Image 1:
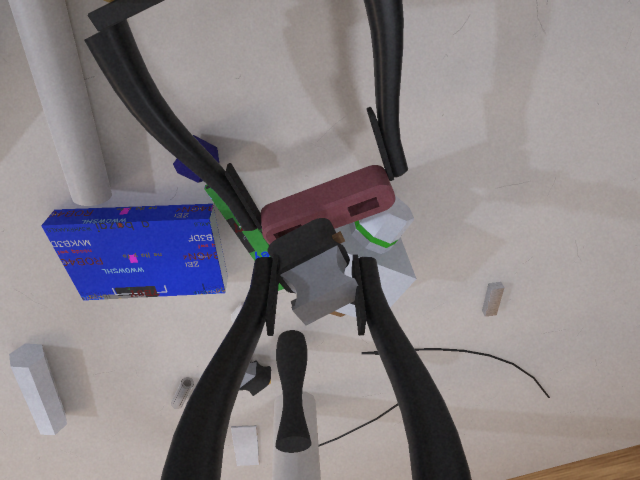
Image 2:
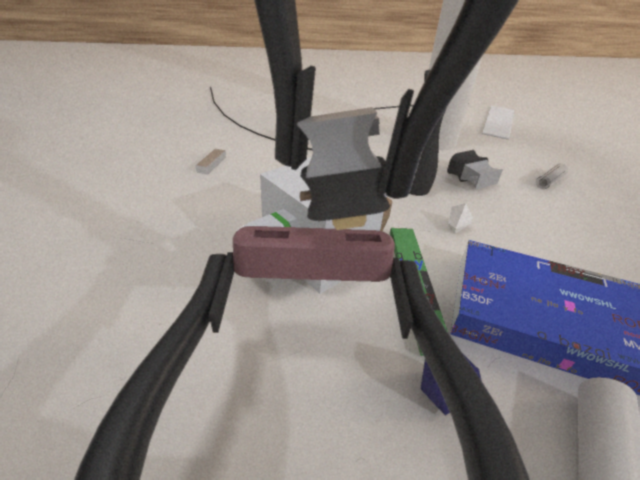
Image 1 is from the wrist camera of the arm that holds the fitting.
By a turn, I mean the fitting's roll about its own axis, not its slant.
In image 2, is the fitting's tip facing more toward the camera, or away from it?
Away
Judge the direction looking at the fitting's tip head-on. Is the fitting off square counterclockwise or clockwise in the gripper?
Clockwise
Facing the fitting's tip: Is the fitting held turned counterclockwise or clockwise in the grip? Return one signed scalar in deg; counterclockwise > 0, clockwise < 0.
-20
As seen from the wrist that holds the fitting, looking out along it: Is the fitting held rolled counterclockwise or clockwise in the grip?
Counterclockwise
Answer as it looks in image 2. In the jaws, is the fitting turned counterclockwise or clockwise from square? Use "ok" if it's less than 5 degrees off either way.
Counterclockwise
